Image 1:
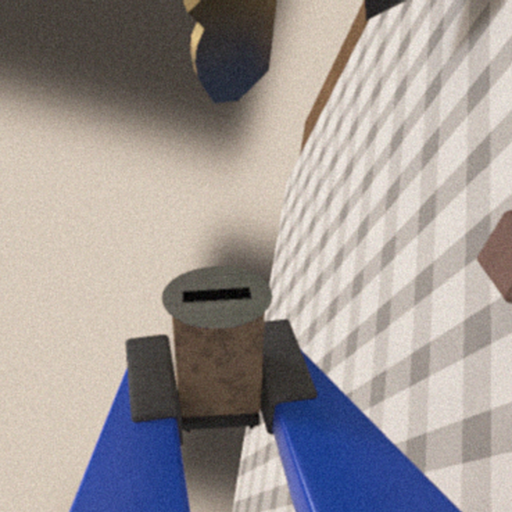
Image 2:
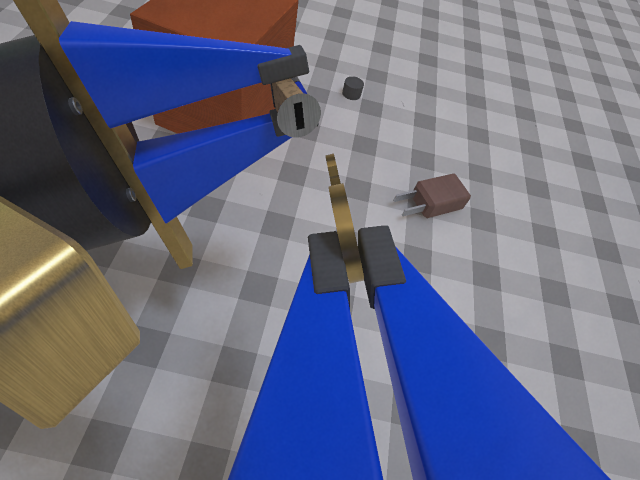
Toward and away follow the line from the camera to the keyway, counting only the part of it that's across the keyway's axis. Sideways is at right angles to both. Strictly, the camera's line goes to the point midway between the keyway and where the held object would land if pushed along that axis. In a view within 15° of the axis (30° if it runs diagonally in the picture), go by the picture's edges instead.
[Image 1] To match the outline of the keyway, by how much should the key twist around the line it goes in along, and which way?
Clockwise, 8°.

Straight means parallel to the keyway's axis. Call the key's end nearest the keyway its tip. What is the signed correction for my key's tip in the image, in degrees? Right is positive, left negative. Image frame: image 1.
3°

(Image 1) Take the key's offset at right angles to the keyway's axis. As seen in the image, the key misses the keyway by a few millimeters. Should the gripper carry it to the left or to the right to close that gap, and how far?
To the left, 1.1 mm

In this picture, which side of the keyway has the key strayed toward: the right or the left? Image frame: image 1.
It has strayed toward the right.

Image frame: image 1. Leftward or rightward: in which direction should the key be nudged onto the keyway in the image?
Leftward

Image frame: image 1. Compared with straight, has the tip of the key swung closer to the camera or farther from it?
farther

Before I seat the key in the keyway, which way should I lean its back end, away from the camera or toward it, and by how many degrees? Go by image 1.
Away from the camera, by 15 degrees.

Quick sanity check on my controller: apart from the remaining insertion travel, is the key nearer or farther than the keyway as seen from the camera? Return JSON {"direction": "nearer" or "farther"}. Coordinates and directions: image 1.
{"direction": "farther"}

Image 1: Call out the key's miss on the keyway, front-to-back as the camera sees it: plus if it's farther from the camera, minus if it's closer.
+0.7 mm

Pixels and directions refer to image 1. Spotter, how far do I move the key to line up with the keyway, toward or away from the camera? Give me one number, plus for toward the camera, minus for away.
+0.7 mm

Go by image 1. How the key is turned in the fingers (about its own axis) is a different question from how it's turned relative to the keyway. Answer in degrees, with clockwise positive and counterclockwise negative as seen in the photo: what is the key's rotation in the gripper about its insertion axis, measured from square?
-8°
